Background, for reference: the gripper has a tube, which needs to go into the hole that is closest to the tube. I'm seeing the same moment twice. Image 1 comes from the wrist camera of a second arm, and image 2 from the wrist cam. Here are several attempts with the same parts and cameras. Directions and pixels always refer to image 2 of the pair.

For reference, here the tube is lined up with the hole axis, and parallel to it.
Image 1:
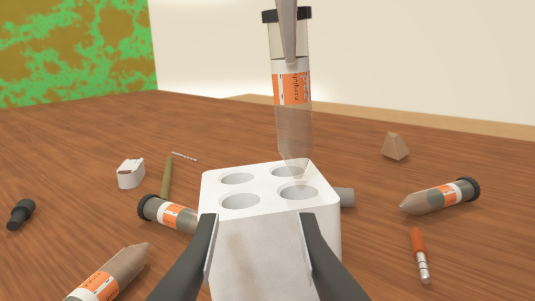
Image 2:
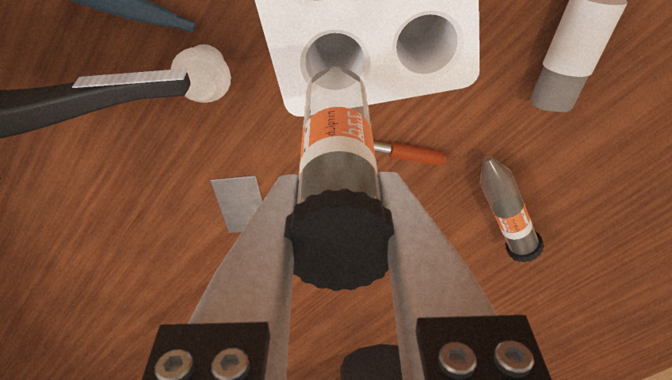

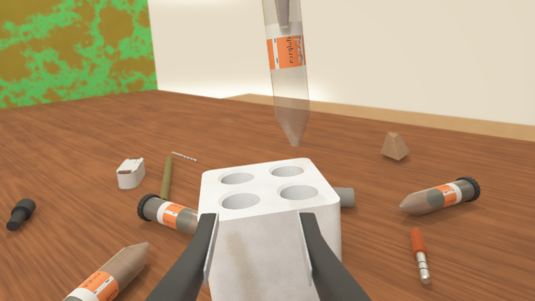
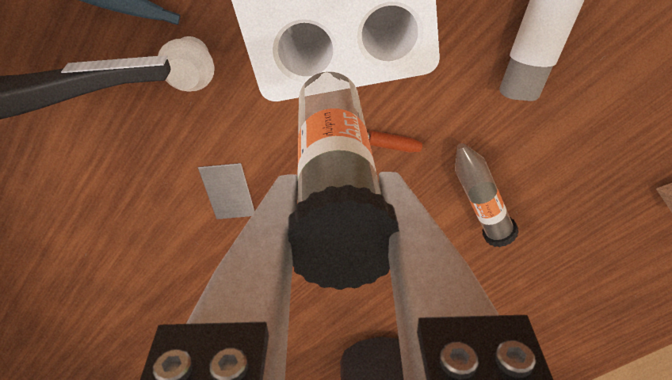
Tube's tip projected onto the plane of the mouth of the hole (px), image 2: x=326, y=52
